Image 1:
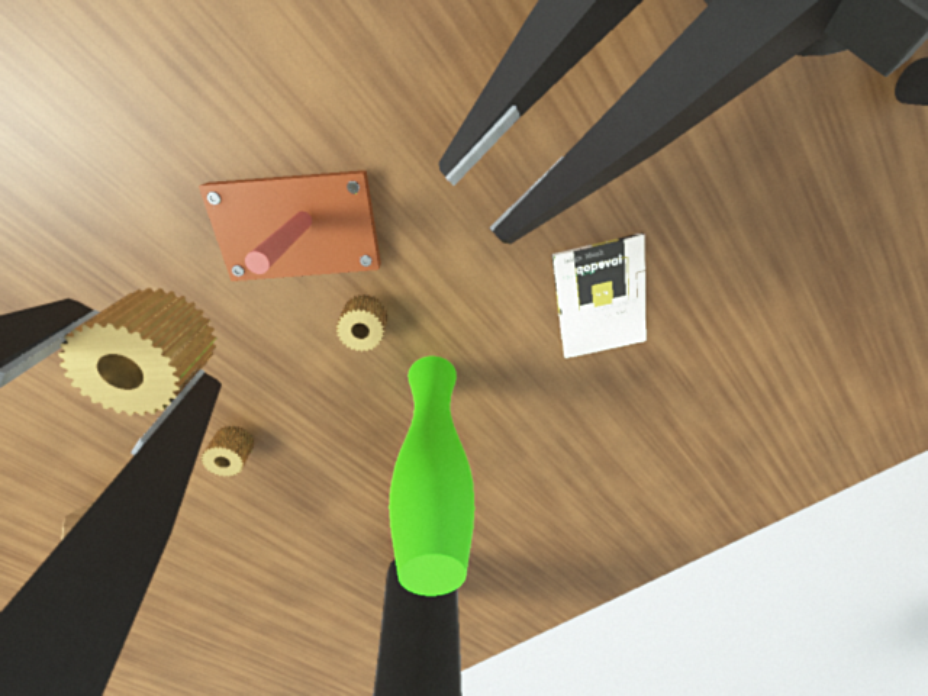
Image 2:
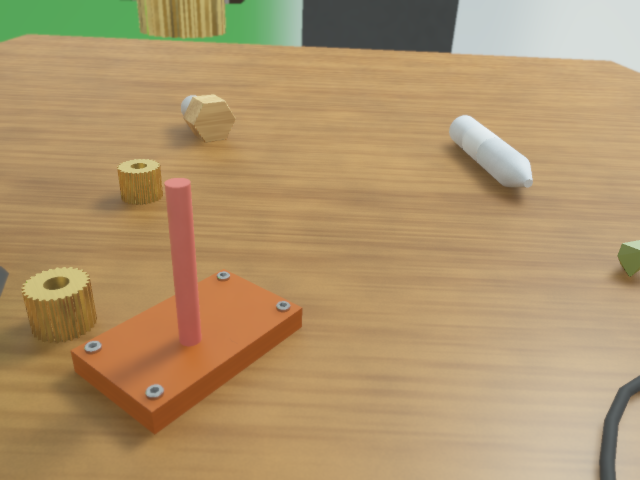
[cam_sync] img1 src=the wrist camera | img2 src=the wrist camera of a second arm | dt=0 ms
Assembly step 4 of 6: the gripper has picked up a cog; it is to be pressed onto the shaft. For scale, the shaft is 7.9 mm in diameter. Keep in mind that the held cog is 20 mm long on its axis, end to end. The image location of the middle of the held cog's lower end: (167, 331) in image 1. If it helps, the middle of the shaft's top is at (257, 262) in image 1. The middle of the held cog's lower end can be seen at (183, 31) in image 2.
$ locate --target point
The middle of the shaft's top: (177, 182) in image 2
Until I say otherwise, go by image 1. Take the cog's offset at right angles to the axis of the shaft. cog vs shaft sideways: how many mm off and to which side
9 mm, left

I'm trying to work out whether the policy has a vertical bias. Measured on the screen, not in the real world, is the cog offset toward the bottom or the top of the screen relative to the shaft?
Bottom

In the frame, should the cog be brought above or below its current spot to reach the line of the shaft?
Above

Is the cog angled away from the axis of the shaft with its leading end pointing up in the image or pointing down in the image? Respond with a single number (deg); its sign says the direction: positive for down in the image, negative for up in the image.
0

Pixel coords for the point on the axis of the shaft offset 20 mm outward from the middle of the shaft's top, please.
(234, 284)

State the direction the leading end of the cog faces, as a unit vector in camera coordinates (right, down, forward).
[-0.04, -0.50, 0.86]

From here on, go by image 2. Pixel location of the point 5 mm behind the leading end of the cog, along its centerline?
(182, 13)

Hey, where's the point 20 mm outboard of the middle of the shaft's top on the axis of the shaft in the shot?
(172, 119)

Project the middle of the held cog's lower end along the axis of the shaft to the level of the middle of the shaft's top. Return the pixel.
(193, 172)

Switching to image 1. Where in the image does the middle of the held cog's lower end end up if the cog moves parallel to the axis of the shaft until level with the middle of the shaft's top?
(234, 273)
